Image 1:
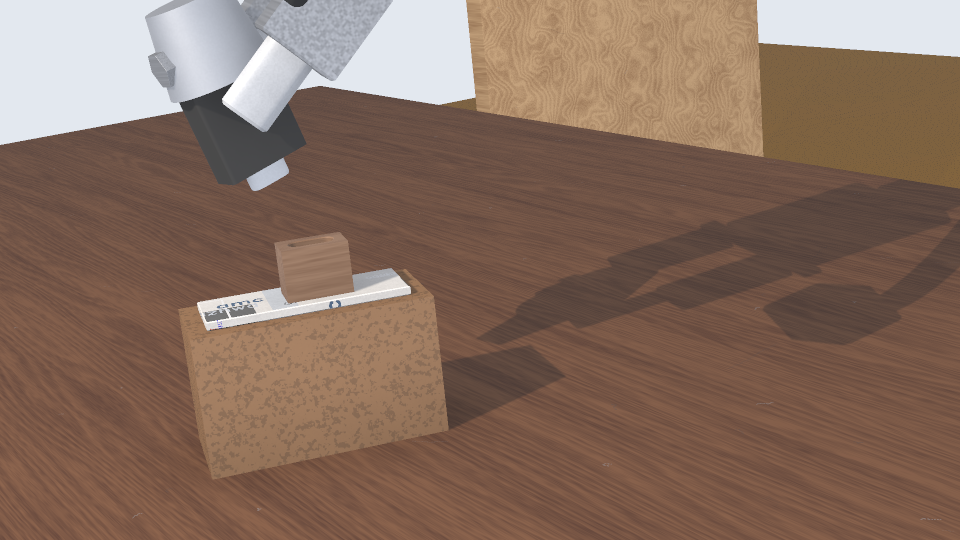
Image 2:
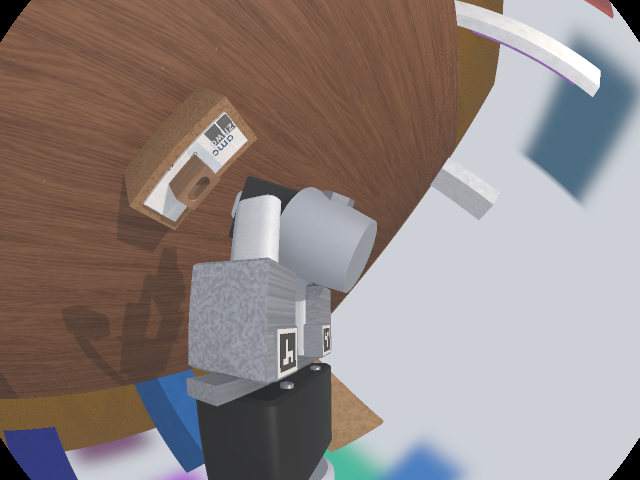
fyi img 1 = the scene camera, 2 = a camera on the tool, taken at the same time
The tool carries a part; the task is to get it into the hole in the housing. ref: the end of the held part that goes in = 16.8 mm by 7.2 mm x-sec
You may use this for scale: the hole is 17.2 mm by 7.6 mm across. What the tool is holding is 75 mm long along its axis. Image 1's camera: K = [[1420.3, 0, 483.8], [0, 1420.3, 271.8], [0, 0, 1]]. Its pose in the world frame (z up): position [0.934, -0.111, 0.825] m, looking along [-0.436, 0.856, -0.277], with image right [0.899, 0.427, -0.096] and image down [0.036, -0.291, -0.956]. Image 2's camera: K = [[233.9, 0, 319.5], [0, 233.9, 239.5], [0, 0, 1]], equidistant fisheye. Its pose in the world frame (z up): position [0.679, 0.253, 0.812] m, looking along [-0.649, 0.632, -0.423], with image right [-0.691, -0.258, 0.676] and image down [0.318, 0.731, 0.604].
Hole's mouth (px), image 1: [310, 241]
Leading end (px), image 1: [271, 181]
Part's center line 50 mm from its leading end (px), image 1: [214, 61]
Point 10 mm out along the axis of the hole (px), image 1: [307, 216]
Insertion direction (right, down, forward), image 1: [0.10, 0.96, 0.28]
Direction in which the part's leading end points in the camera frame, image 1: [0.37, 0.86, 0.35]
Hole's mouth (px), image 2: [198, 189]
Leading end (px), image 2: [238, 204]
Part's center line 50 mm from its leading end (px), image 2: [311, 236]
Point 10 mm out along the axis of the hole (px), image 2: [204, 197]
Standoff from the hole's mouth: 23.1 mm
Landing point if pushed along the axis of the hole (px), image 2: [221, 185]
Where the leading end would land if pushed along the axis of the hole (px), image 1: [279, 239]
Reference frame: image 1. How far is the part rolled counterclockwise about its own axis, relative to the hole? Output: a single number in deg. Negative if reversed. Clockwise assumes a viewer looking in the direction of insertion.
18
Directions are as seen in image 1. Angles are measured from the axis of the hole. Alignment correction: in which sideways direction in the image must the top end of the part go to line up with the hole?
Right
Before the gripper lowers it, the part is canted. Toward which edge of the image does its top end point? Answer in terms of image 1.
Left
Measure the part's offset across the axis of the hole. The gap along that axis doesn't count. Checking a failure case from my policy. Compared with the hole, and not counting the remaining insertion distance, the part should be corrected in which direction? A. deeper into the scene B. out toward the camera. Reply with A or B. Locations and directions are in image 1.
B
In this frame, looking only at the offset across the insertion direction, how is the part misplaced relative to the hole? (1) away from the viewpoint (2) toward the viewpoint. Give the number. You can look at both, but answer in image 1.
1
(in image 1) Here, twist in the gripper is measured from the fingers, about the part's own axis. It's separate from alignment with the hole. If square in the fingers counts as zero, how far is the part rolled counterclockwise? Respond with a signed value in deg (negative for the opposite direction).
18
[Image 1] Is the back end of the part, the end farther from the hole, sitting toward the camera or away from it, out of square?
Toward the camera
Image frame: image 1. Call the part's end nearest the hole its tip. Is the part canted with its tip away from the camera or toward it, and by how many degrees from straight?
Tip away from the camera, 3°
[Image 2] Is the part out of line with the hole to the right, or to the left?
right
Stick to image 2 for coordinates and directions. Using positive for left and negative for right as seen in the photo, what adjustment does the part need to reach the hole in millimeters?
+12.2 mm
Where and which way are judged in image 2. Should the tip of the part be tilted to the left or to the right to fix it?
The tip should be tilted to the right.
